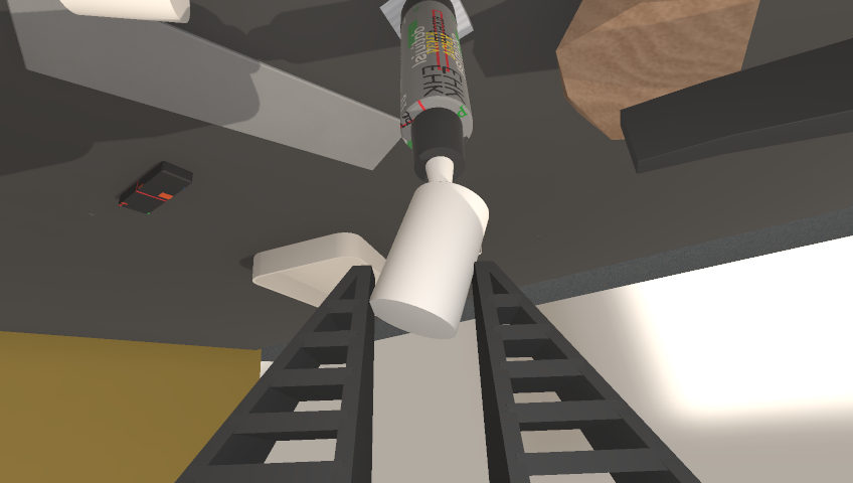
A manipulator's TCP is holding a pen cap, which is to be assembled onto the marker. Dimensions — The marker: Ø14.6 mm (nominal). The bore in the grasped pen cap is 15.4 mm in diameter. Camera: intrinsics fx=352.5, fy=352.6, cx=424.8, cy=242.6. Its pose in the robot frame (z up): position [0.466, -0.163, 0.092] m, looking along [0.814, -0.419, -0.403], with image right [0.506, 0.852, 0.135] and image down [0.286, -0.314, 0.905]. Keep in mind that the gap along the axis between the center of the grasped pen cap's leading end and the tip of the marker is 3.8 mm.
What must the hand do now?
Swing the pen cap's back end 20° to the right, pivoting on its leading end. Move the pen cap 1.9 mm to the left. Then push it straight on.
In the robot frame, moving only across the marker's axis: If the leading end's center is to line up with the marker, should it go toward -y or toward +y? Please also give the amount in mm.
-y, 1.6 mm
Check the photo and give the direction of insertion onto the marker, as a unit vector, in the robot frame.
[0.20, 0.00, -0.98]
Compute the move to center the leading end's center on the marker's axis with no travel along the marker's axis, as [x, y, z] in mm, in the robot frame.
[-0.9, -1.6, -0.2]
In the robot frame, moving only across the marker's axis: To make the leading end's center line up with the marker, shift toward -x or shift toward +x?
-x
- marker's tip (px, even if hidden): (441, 195)
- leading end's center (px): (450, 207)
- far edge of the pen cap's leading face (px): (452, 229)
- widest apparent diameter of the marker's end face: 18 px
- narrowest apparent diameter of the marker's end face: 12 px
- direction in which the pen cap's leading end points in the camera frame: [0.31, -0.82, 0.48]
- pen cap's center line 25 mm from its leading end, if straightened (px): (460, 306)
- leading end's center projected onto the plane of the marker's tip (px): (449, 195)
